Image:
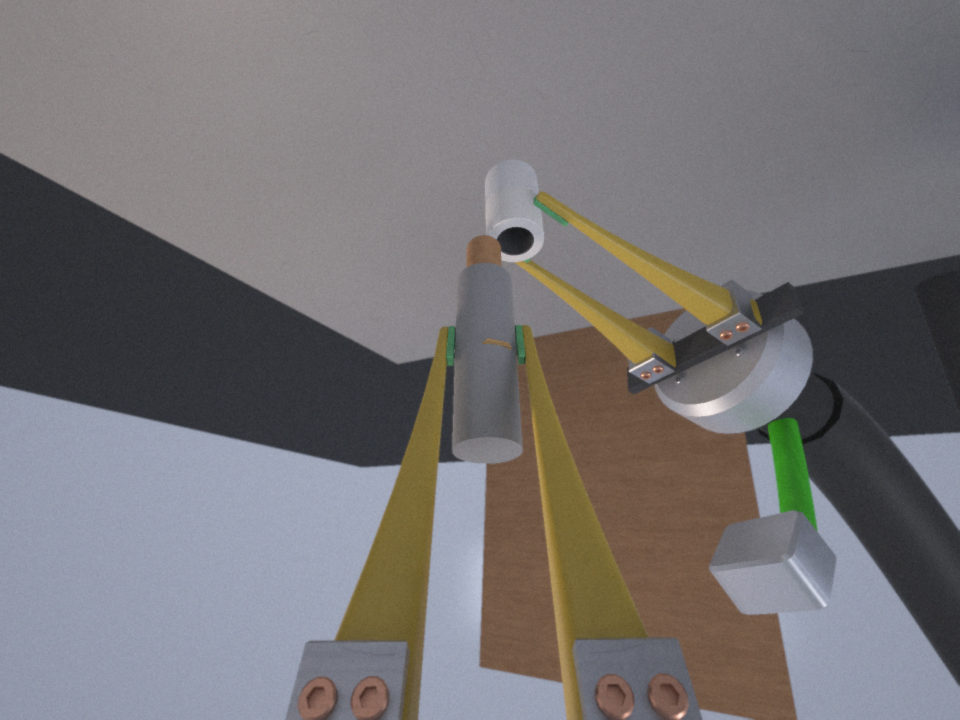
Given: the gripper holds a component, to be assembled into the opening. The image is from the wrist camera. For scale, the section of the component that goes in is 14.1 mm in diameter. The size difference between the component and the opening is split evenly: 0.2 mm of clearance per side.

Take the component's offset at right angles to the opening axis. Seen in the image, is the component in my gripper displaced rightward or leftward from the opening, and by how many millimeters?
Leftward, 13.1 mm

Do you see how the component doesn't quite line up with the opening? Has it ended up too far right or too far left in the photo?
It's ended up too far left.

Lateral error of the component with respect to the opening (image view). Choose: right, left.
Left

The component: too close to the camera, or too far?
Too far

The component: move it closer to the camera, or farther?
Closer

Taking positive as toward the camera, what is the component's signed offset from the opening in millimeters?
-1.3 mm
